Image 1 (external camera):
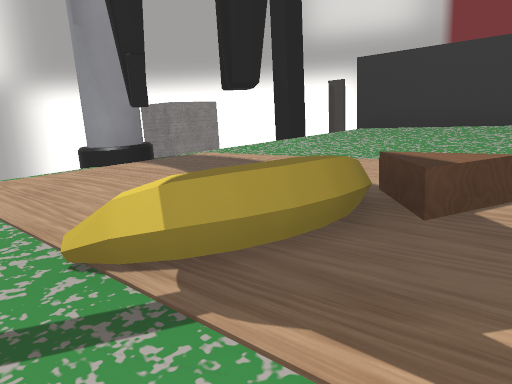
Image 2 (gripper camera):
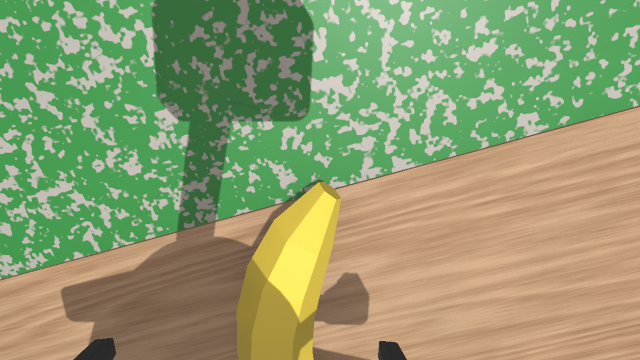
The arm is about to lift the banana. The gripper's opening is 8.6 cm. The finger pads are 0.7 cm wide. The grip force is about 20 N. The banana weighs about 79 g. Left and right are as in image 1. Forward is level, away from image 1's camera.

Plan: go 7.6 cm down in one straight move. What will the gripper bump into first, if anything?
The table
